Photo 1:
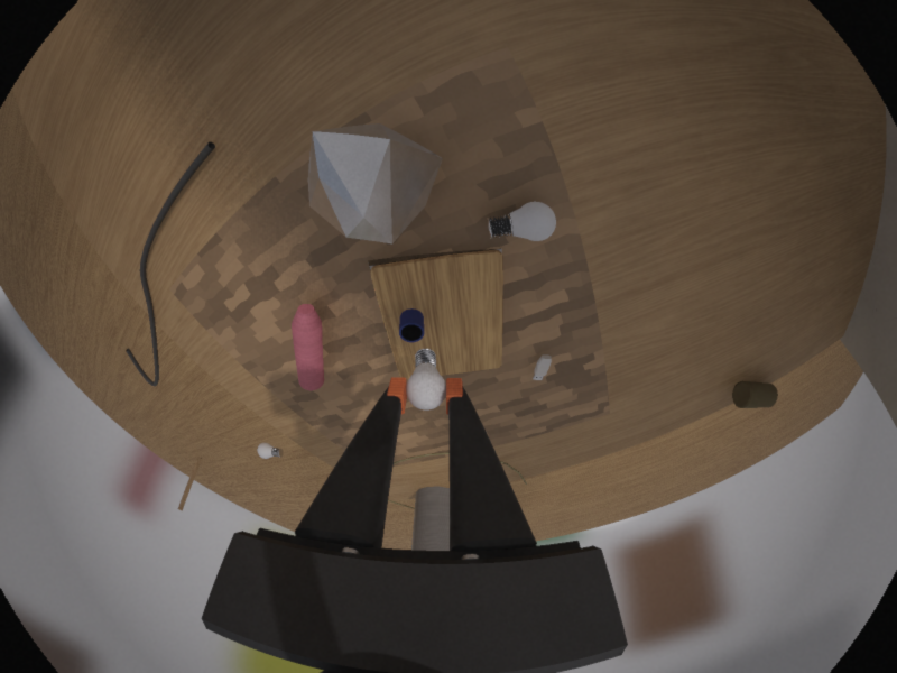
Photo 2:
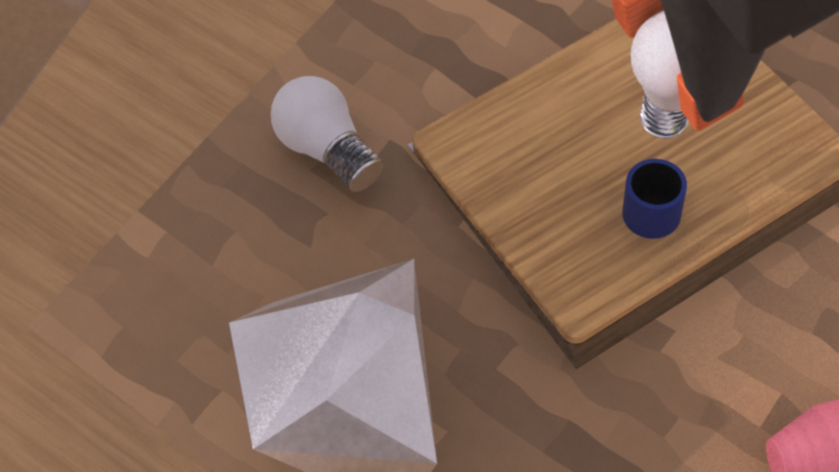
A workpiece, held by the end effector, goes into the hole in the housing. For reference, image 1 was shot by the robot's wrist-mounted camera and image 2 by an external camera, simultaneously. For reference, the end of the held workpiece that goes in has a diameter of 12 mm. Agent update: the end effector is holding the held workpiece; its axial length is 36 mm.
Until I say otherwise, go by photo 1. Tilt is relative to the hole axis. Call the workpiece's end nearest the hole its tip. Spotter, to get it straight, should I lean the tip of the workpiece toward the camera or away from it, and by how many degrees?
Away from the camera, 2°

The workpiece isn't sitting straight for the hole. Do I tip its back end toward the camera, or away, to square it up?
Toward

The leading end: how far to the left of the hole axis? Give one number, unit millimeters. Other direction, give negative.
-8.0

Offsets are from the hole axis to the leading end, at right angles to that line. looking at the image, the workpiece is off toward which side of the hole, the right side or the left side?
the right side

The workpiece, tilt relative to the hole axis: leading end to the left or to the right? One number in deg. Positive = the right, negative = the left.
1

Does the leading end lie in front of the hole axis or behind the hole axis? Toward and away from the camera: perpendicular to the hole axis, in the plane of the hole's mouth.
Behind

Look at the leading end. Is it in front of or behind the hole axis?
Behind

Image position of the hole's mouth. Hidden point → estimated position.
[411, 332]

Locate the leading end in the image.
[425, 355]

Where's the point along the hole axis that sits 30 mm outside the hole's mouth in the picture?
[411, 368]

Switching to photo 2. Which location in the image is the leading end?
[663, 120]

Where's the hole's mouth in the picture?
[656, 183]

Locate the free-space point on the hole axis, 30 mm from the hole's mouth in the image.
[667, 112]

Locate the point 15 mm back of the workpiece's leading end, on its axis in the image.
[671, 82]

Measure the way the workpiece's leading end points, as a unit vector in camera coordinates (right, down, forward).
[0.04, 0.52, 0.85]

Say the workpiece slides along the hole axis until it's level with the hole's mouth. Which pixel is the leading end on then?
[658, 153]

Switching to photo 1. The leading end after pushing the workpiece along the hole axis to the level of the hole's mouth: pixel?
[424, 339]
